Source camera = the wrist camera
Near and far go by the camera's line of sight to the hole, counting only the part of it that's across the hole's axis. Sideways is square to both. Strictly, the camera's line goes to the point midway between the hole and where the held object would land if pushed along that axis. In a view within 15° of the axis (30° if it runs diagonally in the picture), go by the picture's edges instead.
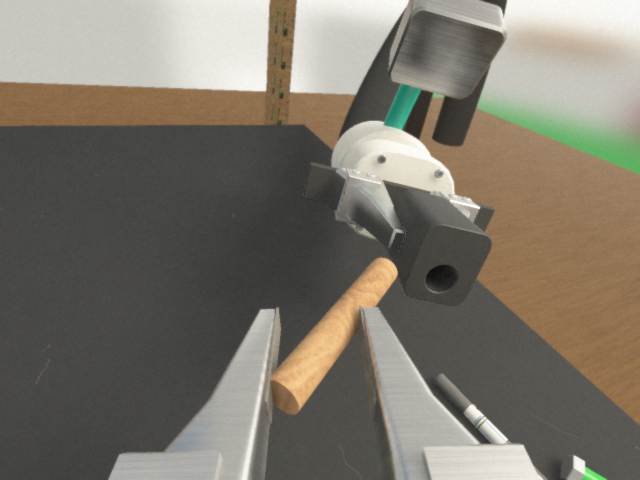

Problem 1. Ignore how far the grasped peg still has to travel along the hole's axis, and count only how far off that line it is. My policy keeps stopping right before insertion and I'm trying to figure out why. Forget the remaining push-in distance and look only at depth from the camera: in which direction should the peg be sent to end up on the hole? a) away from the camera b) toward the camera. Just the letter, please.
a
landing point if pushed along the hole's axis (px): (381, 264)
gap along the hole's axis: 4.0 mm
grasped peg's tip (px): (383, 270)
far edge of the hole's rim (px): (446, 290)
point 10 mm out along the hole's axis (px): (451, 294)
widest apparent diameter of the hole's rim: 32 px
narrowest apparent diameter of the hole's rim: 26 px
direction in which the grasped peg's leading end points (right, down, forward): [0.53, -0.42, 0.73]
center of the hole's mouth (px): (441, 279)
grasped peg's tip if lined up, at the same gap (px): (445, 285)
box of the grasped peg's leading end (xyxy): [371, 257, 397, 282]
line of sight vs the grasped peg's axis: 39°
